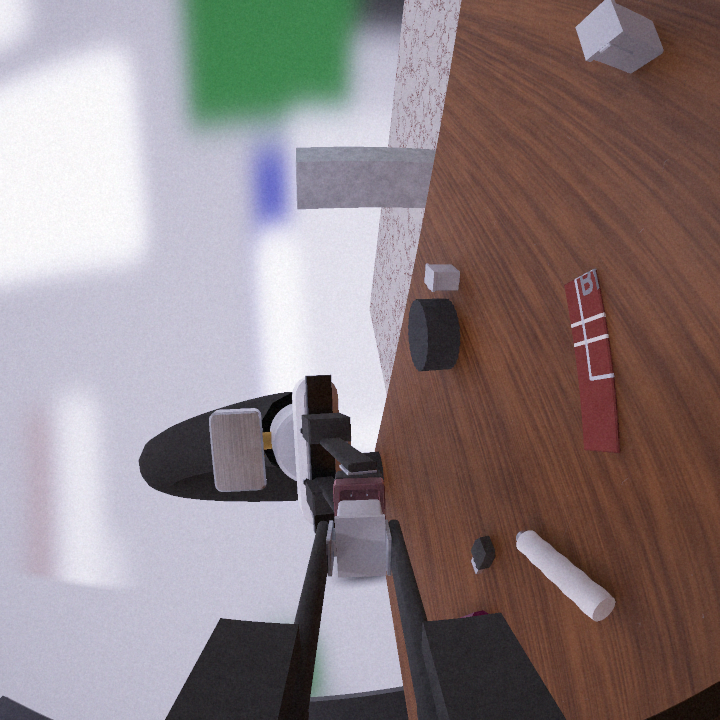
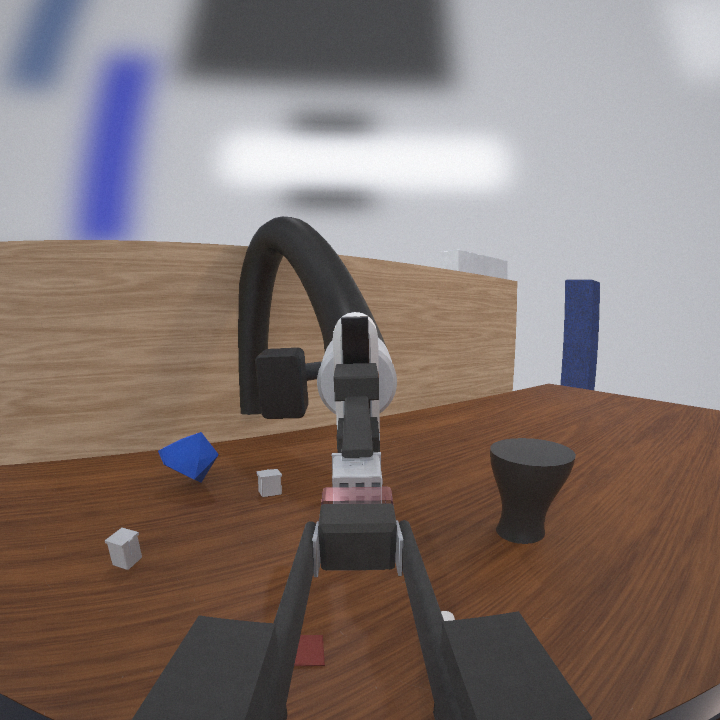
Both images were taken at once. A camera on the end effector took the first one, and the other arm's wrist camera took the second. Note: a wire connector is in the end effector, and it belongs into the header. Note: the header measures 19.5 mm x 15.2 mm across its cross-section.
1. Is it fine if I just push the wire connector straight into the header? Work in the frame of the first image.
Yes. It's lined up and straight, so guide it straight in.
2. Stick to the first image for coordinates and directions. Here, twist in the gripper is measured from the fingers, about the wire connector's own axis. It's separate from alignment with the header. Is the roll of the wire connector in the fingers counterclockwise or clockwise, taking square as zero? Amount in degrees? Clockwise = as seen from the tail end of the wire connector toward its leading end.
counterclockwise, 1°
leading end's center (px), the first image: (360, 524)
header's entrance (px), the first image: (360, 514)
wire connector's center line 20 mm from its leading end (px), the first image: (361, 547)
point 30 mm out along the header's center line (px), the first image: (361, 546)
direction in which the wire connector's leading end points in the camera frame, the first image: [-0.01, 0.03, 1.00]
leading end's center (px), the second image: (357, 493)
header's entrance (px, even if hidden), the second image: (357, 509)
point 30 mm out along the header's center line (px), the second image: (356, 469)
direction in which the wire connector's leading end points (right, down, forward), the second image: [0.02, 0.23, -0.97]
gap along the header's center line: 11.1 mm
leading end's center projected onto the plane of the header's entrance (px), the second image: (357, 509)
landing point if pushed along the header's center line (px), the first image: (360, 514)
